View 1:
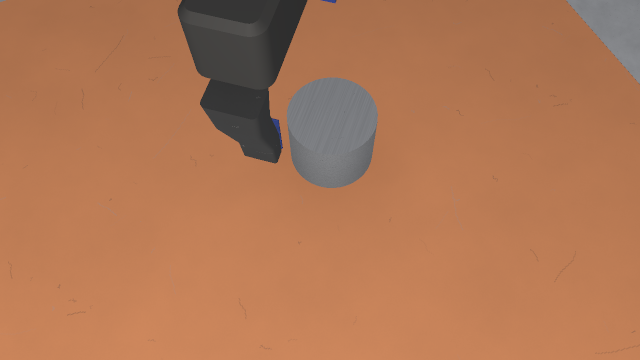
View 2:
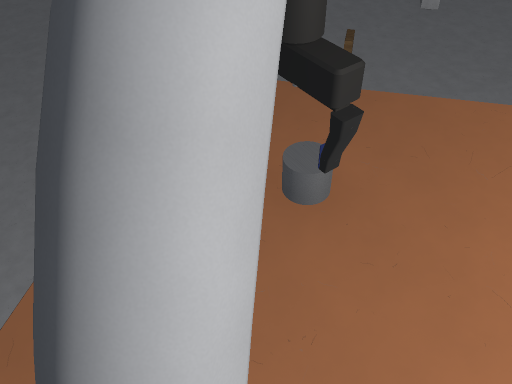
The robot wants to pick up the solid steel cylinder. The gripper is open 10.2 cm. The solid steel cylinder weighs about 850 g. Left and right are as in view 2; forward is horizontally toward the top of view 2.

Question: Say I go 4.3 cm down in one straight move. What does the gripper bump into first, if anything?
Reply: Nothing
